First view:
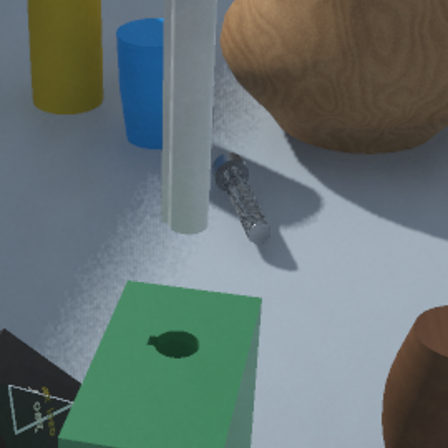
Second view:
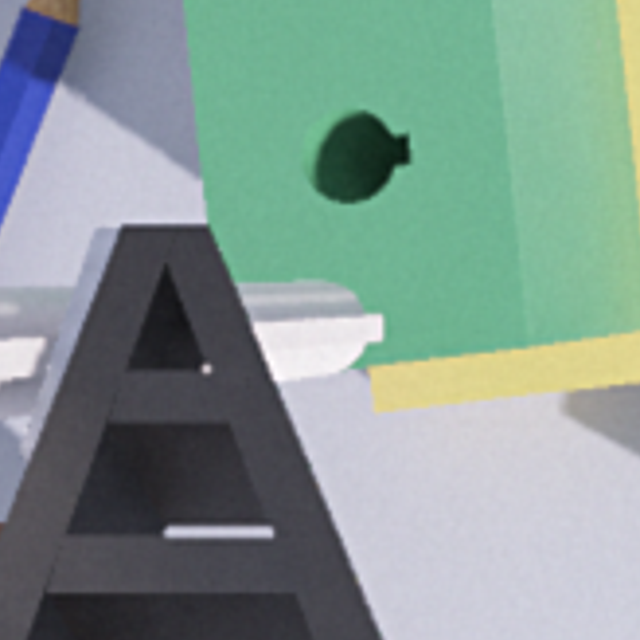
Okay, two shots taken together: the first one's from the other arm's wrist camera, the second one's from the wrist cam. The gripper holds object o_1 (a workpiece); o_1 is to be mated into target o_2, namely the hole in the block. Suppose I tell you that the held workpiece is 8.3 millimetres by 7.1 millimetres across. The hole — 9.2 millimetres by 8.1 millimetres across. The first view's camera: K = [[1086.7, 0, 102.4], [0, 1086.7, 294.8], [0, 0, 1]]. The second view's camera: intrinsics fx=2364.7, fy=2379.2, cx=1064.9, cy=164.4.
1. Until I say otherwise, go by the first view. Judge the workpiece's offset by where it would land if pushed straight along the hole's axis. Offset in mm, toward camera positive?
-14.2 mm

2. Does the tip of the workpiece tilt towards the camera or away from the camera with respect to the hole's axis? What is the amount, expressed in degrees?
0°

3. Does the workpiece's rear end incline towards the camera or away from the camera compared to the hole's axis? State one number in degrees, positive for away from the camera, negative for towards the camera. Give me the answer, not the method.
0

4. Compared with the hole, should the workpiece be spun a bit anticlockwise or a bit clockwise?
anticlockwise

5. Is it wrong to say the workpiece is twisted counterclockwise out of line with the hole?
Yes
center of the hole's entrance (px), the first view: (176, 344)
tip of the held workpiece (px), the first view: (188, 224)
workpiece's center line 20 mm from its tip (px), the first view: (190, 121)
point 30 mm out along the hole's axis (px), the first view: (180, 194)
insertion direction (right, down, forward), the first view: [0.02, 0.83, 0.56]
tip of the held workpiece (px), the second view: (321, 327)
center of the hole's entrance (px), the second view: (349, 156)
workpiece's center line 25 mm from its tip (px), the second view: (202, 337)
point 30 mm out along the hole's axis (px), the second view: (222, 136)
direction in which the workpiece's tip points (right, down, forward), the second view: [0.00, 0.04, 1.00]
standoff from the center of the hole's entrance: 16.2 mm
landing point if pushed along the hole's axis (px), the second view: (381, 323)
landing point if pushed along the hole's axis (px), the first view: (185, 298)
